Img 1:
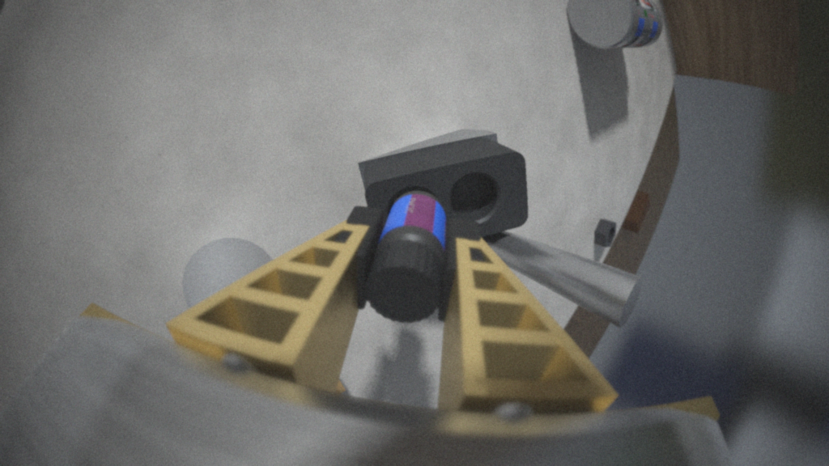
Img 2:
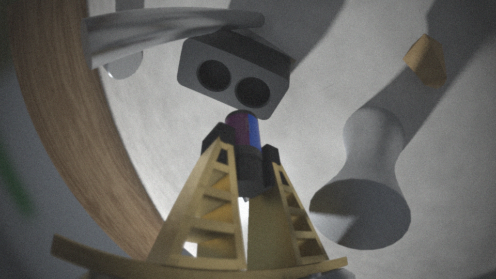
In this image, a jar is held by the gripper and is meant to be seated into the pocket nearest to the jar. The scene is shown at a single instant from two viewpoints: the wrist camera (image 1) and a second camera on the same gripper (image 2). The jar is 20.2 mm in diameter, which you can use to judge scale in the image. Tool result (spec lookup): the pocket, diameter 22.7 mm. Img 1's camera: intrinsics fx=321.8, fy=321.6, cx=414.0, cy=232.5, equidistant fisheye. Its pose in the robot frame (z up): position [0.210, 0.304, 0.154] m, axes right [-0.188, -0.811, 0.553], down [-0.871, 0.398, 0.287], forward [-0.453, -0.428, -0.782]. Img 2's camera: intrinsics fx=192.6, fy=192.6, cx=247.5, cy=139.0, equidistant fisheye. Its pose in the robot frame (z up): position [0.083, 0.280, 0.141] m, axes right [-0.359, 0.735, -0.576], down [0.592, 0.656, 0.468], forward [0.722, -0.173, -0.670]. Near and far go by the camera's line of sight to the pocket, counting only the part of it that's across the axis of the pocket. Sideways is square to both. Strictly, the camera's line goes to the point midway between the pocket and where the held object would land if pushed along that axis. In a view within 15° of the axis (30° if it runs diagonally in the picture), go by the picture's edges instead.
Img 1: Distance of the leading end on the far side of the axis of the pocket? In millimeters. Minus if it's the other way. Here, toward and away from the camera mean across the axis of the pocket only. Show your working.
Img 1: leading end at [418, 214], pocket at [413, 213]
Img 2: leading end at [241, 119], pocket at [252, 93]
Let g be the gap along the axis, d the offset away from img 1's camera, and s the offset to the right in img 1
s ≈ 1.8 mm
In img 1 it looks 0.8 mm out along the axis: 0.41 g + 0.91 d - 0.01 s = 0.8
In img 2 it looks 17.6 mm out along the axis: 0.55 g - 0.83 d + 0.07 s = 17.6
Solving: g = 19.7 mm, d = -8.0 mm
So: -8.0

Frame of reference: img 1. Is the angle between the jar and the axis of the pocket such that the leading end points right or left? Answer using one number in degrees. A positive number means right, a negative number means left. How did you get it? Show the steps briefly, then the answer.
Leading end at [418, 214]
30 mm back along its center line: [409, 260]
If it were straight, that would be at [436, 253]
The difference has a component of 27.4 px left
At about 3.45 px/mm, that's 27.4 / 3.45 = 7.9 mm
Its back end leans asin(7.9 / 30) = 15° that way, so its leading end points right
So: +15

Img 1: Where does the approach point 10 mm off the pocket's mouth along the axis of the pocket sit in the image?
[417, 222]

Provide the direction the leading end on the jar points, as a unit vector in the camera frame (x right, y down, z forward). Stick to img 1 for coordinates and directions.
[0.10, -0.50, 0.86]

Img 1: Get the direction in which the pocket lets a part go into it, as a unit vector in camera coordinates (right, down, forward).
[-0.16, -0.43, 0.89]

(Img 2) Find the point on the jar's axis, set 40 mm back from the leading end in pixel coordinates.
[243, 178]

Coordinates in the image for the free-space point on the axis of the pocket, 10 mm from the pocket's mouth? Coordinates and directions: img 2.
[249, 101]

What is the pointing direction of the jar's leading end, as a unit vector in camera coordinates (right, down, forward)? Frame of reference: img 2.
[-0.05, -0.77, 0.64]

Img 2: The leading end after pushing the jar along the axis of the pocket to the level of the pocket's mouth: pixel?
[248, 101]

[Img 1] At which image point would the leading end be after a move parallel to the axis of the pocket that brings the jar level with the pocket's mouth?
[411, 196]

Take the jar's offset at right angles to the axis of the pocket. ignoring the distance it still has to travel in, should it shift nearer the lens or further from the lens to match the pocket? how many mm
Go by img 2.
nearer the lens, 8.0 mm

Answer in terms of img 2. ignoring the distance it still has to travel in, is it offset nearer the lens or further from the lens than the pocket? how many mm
further from the lens, 8.0 mm
